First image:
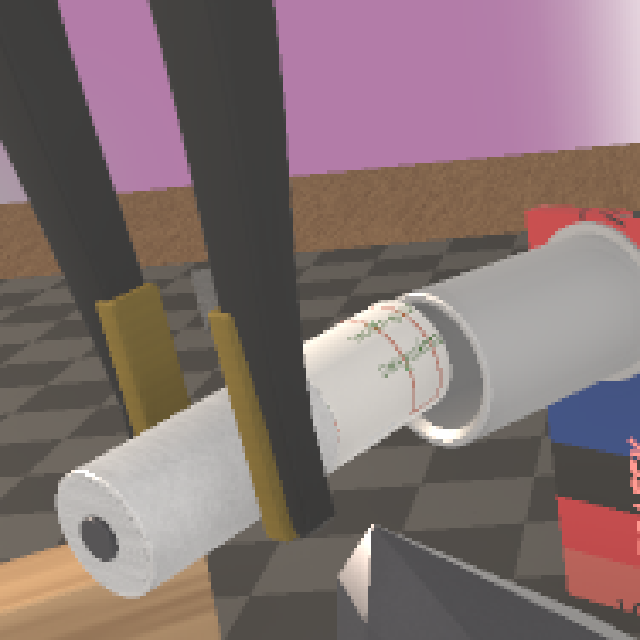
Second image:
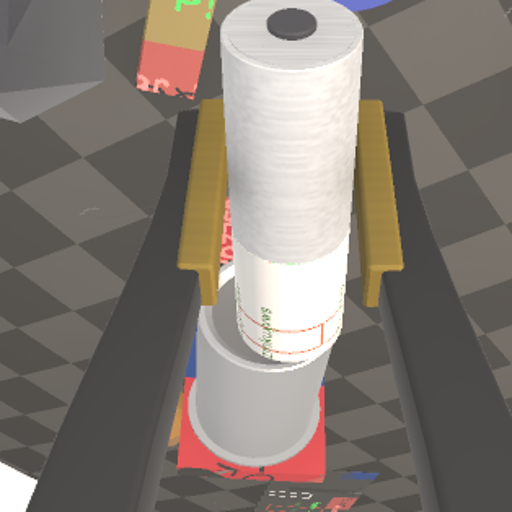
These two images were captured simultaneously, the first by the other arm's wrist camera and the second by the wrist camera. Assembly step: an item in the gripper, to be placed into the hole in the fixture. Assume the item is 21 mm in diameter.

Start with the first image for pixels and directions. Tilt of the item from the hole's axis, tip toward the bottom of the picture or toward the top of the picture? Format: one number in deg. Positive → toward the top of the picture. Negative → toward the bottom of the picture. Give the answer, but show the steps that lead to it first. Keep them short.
Tip at (406, 353)
50 mm back along its center line: (202, 476)
If it were straight, that would be at (177, 444)
The difference has a component of 39.2 px toward the bottom of the picture
At about 6.38 px/mm, that's 39.2 / 6.38 = 6.1 mm
Its rear end leans asin(6.1 / 50) = 7° that way, so its tip points toward the top of the picture
So: 7
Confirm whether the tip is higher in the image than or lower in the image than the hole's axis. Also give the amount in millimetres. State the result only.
4.6 mm higher
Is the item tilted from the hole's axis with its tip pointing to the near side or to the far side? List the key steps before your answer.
If it were straight, the item would be seen about 51° from end-on
It's seen about 48° from end-on
Its rear end leans 51 - 48 = 3° to the near side, so its tip points to the far side
So: far side
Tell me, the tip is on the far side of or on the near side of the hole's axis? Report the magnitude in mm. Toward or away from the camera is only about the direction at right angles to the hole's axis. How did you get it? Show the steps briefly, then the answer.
The first image: tip at (406, 353), hole at (430, 371)
The second image: tip at (289, 320), hole at (268, 309)
Let g be the gap along the axis, d the offset away from the first image's camera, and s the offset downward in the first image
s ≈ -4.6 mm
In the first image it looks 2.8 mm out along the axis: 0.77 g + 0.64 d + 0.01 s = 2.8
In the second image it looks 4.5 mm across the axis (right is positive): 0.89 d - 0.46 s = 4.5
Solving: g = 1.5 mm, d = 2.7 mm
So: 2.7 mm to the far side
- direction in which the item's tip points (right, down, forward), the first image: [0.57, -0.40, 0.72]
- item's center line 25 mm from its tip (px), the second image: (290, 238)
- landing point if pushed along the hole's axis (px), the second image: (289, 324)
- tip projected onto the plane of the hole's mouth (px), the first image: (411, 351)
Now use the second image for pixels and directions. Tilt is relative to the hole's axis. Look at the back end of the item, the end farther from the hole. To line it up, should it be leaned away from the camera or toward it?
Toward it
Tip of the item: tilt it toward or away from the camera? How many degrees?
Away, 5°
